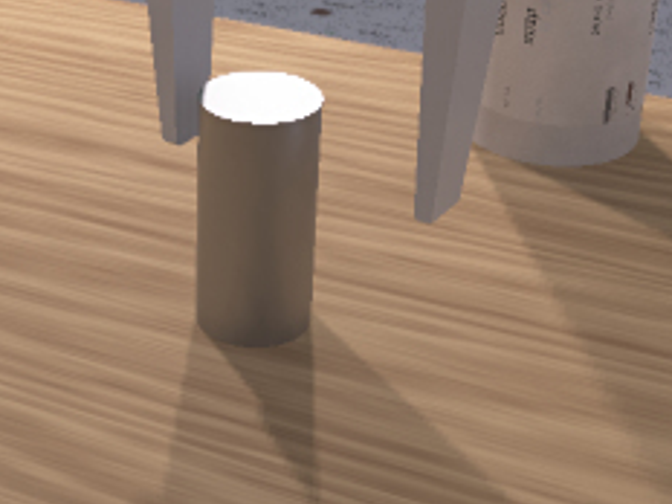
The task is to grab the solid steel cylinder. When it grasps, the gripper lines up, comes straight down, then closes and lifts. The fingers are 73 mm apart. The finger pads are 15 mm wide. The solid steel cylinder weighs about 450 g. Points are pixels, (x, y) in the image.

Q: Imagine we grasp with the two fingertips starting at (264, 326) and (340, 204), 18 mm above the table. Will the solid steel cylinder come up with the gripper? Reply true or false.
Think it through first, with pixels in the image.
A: Way in: clear.
The fingers overlap it by 51 mm from their tips.
Width at the pads: 32 mm
Once gripped, the pads press on it about 10° from head-on.
Weight: about 450 g
Center of mass: (256, 210), 12 mm horizontally from the middle of where it's gripped
The pads can hold that.
Answer: true
